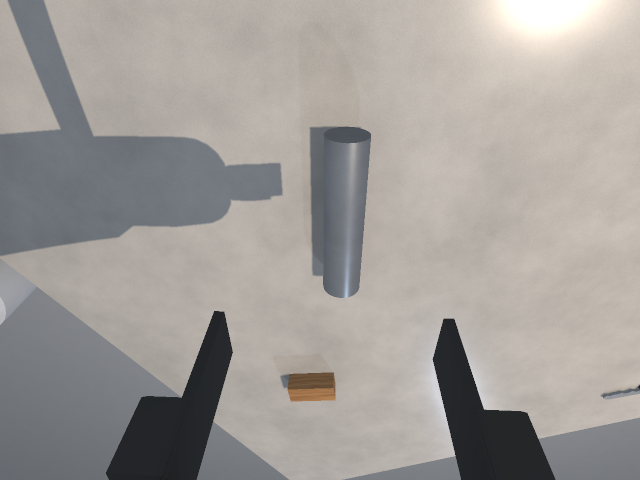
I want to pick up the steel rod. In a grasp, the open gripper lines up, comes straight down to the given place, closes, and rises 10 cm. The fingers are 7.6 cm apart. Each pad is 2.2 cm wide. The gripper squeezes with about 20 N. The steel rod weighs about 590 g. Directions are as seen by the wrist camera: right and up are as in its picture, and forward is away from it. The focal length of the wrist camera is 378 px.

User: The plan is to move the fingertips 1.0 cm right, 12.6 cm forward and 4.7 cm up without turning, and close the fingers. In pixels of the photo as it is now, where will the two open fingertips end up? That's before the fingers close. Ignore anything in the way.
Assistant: [287, 220] and [395, 223]

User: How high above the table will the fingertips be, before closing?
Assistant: 1.3 cm

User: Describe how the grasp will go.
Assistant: It's held firmly, and lifts cleanly.
